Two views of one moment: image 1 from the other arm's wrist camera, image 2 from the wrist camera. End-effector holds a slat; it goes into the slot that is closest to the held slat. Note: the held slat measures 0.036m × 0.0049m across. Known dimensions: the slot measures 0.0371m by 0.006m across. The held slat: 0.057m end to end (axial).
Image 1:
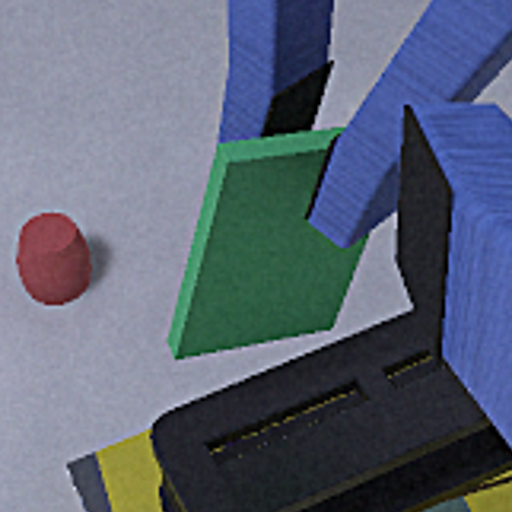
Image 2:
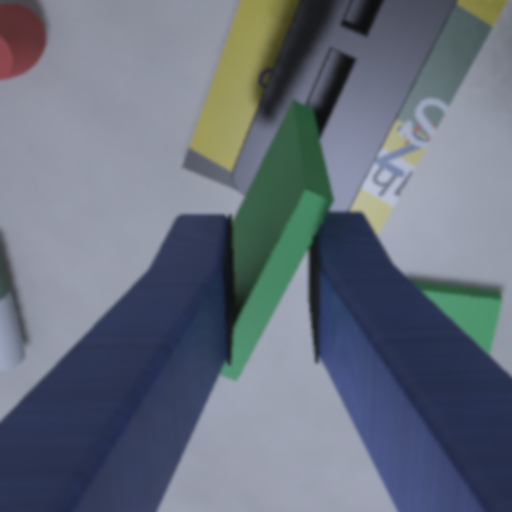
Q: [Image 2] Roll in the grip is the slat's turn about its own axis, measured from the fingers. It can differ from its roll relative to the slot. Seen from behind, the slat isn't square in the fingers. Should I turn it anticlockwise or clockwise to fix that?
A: anticlockwise
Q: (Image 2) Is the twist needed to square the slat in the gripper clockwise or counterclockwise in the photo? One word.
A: counterclockwise
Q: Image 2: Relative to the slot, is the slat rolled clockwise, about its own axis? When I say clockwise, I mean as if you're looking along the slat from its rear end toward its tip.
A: yes
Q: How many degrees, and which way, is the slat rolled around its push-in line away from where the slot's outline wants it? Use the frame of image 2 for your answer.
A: 4° clockwise.
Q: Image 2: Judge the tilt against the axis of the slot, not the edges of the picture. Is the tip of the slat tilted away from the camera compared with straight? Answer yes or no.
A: yes
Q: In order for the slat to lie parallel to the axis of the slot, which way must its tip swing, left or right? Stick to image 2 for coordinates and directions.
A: right
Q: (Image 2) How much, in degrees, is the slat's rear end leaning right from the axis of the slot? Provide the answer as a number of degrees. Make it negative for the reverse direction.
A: 7
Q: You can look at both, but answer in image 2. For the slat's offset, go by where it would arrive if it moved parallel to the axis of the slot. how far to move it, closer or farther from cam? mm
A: closer, 4.7 mm
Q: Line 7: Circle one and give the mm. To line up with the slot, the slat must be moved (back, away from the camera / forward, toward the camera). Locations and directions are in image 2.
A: Forward, toward the camera, 4.7 mm
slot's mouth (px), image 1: [288, 419]
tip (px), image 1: [250, 335]
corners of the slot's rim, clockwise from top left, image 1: [206, 441], [356, 378], [369, 397], [218, 463]
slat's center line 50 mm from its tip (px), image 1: [305, 168]
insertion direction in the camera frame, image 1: [0.08, 0.74, 0.67]
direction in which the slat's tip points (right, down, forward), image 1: [-0.16, 0.72, 0.67]
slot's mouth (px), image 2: [314, 119]
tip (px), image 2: [267, 173]
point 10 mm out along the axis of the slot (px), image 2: [308, 136]
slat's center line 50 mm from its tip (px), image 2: [268, 269]
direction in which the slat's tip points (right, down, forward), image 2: [-0.02, -0.38, 0.92]
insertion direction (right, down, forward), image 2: [0.16, -0.51, 0.84]
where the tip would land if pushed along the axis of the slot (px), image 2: [285, 127]
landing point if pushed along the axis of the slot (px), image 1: [255, 408]
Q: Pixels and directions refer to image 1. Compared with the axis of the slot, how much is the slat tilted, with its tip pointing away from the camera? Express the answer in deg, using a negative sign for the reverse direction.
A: 1
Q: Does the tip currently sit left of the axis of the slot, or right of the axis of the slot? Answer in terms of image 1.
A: left
